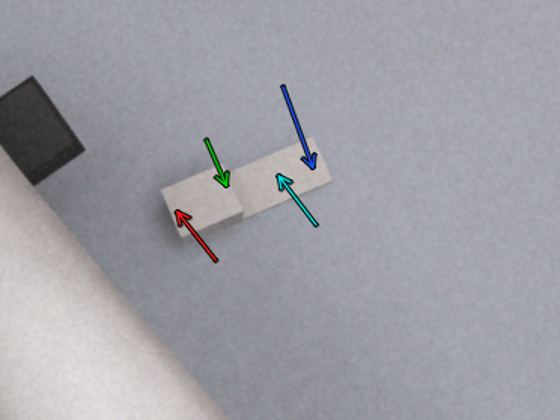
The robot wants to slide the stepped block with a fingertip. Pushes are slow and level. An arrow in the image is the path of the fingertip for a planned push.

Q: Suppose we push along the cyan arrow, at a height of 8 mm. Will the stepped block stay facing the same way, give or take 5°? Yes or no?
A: No
